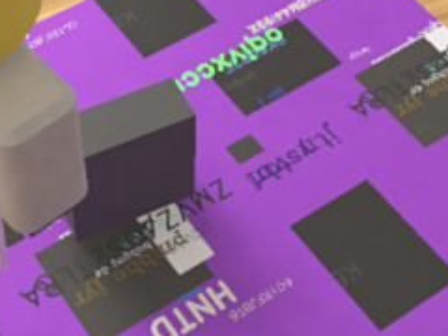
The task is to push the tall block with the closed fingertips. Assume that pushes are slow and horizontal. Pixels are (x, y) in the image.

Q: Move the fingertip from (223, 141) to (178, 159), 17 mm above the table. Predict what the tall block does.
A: It slides along with almost no turn.
